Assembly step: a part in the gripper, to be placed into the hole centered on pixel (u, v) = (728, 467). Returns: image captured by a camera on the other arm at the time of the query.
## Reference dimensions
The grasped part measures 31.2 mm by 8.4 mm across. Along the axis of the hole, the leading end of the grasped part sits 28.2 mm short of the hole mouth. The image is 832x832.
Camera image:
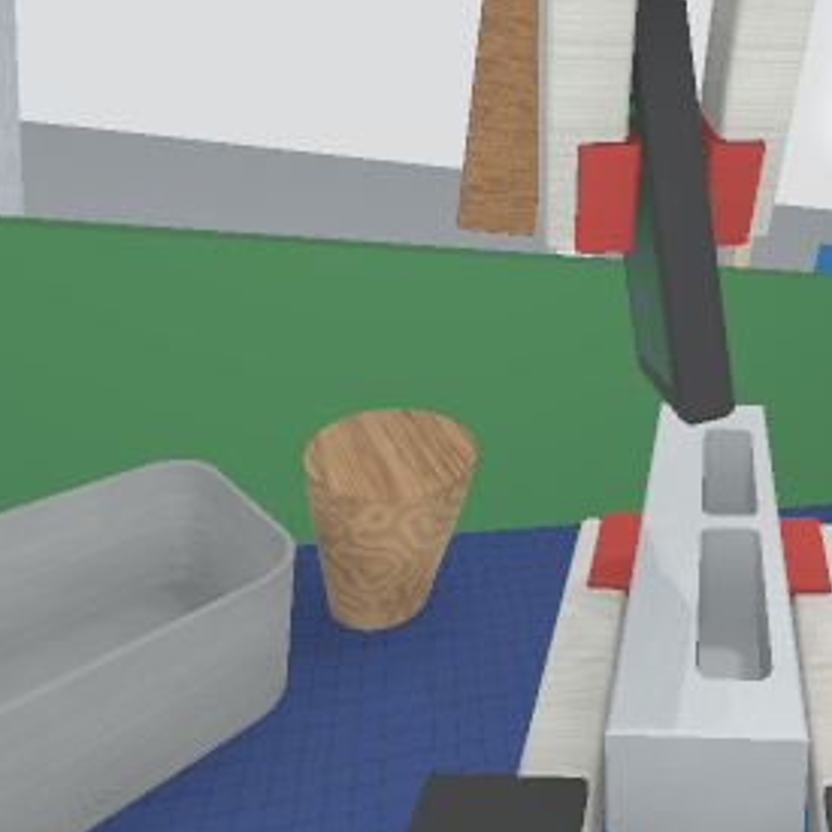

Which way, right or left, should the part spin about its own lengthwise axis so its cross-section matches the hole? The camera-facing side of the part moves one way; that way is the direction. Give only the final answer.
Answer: left
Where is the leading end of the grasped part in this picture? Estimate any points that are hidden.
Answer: (682, 392)
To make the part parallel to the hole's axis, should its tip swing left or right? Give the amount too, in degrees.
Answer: left, 7.8°
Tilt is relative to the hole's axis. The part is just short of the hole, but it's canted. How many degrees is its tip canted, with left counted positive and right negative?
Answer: -7.8°
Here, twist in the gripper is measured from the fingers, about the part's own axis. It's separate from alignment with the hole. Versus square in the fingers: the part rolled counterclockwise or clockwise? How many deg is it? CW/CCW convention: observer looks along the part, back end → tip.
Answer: clockwise, 0.4°
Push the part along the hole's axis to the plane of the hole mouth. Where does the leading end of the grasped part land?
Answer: (681, 543)
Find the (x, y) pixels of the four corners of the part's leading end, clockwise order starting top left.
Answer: (646, 372), (676, 366), (728, 417), (690, 426)
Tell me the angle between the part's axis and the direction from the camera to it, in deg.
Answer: 70.7°
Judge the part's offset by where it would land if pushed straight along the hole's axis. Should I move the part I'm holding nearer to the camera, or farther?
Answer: I should move it farther.
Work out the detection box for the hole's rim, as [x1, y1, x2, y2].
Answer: [701, 428, 757, 516]
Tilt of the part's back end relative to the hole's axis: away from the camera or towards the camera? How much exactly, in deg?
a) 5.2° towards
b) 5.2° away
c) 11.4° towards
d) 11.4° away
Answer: b
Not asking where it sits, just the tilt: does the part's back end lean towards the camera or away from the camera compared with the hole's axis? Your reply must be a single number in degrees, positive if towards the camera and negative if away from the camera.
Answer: -5.2
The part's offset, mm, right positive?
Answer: -9 mm
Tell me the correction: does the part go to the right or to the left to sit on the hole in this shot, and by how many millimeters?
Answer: To the right, 9 millimeters
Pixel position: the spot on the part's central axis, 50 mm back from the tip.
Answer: (642, 86)
